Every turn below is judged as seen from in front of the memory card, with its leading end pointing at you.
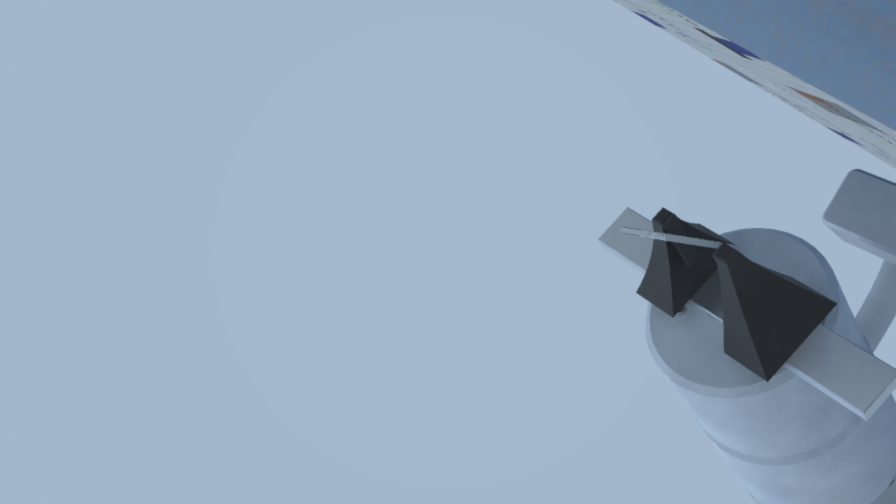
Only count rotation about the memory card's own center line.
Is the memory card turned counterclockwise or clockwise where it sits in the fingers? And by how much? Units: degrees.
Counterclockwise, 18 degrees
